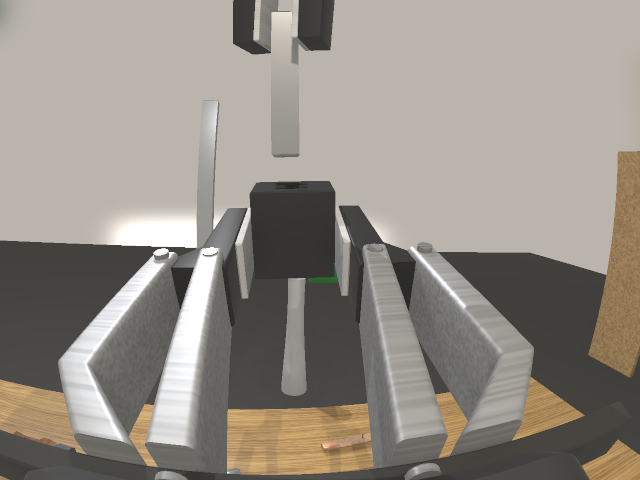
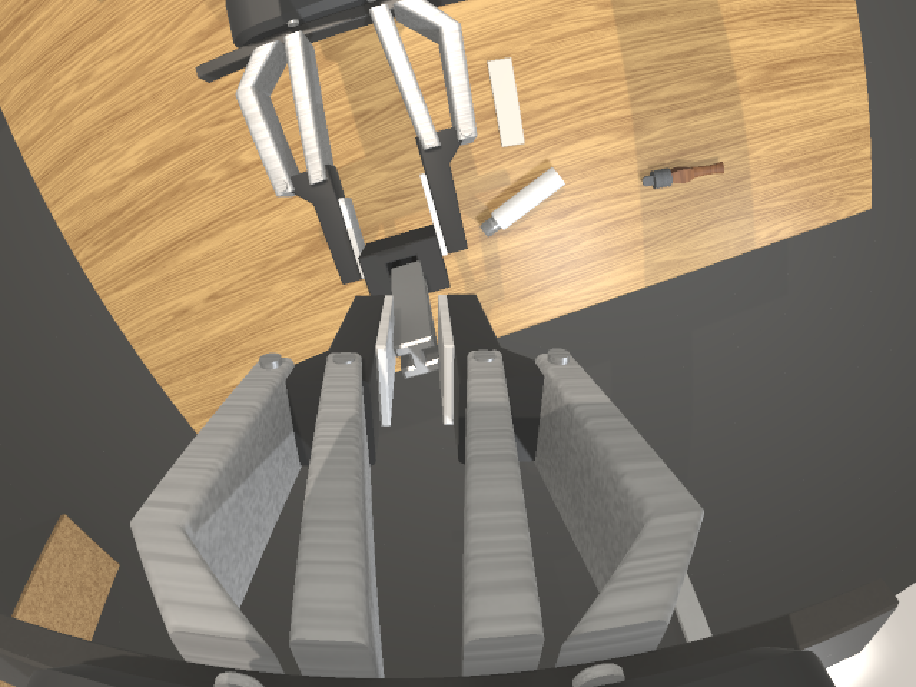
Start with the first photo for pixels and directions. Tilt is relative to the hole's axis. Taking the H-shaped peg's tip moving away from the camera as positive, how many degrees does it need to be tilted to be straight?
8.6°

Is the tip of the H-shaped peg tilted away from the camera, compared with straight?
No

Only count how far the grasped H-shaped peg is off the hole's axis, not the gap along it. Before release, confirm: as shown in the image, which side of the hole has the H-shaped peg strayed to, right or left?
Left

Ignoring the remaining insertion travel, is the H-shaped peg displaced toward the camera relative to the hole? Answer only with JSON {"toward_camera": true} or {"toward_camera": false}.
{"toward_camera": true}

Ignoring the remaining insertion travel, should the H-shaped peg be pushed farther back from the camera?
Yes.

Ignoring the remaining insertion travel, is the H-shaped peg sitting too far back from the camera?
No.
